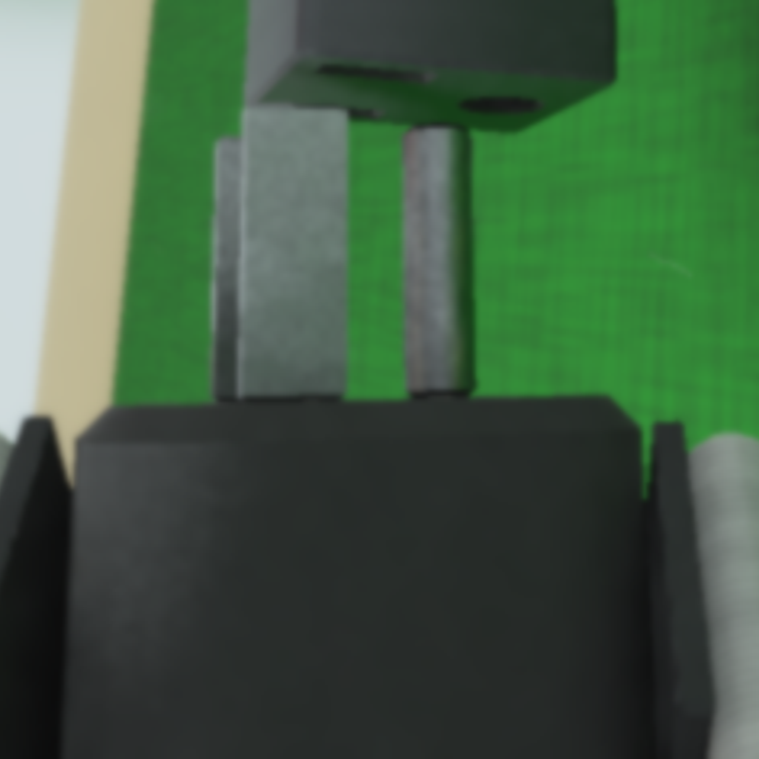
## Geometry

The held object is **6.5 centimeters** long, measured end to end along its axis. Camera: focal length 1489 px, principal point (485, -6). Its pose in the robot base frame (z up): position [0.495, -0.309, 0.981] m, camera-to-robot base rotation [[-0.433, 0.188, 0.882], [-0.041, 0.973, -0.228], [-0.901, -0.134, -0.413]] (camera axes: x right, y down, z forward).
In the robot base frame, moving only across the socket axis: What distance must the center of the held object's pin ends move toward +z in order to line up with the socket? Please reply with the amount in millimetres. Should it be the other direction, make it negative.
-6
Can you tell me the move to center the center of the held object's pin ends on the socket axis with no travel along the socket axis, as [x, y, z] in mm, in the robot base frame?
[1.6, 0.1, -5.7]
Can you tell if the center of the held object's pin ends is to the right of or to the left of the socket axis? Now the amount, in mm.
5 mm left
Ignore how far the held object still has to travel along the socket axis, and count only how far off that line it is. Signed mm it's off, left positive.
5 mm
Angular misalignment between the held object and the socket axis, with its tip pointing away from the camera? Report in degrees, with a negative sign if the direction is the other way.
-1.3
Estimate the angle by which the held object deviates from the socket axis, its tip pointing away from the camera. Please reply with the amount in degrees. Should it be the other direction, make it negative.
-1.3
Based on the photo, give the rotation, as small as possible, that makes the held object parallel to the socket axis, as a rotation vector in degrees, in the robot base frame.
[2, 0, 1]
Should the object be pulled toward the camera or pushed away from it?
pushed
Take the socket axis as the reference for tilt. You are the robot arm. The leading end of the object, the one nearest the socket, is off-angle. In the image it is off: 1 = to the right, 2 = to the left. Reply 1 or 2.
2
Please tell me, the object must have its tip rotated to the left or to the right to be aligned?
To the right.
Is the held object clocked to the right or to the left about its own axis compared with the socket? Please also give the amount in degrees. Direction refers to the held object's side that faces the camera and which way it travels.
2.1° left
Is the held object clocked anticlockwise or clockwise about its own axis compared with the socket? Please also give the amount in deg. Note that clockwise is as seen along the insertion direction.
2.1° anticlockwise
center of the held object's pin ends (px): (353, 124)
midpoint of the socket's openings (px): (422, 99)
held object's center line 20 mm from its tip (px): (353, 432)
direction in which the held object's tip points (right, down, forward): [-0.02, -0.97, 0.26]
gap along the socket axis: 3 mm
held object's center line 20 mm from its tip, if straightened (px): (343, 432)
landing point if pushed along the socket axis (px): (354, 86)
